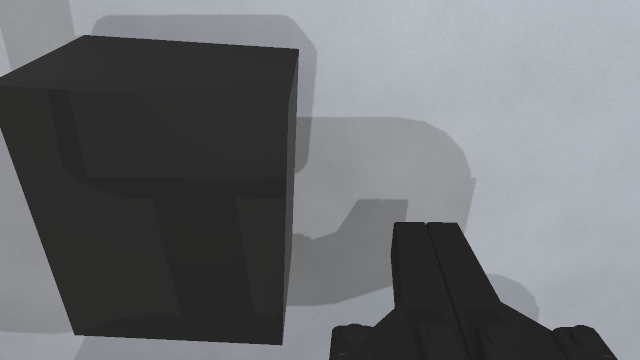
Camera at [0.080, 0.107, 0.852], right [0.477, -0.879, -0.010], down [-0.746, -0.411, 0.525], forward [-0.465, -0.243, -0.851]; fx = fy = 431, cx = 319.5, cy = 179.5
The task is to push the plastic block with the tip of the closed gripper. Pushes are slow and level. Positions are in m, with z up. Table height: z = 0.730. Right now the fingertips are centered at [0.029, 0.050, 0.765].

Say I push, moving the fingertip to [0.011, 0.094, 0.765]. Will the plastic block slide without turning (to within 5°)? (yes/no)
yes

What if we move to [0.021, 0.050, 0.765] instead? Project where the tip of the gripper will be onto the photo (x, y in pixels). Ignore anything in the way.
[405, 260]

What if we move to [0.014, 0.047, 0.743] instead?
[391, 232]

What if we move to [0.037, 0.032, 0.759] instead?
[492, 231]

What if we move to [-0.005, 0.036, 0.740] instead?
[386, 275]

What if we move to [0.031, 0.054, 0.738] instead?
[400, 174]
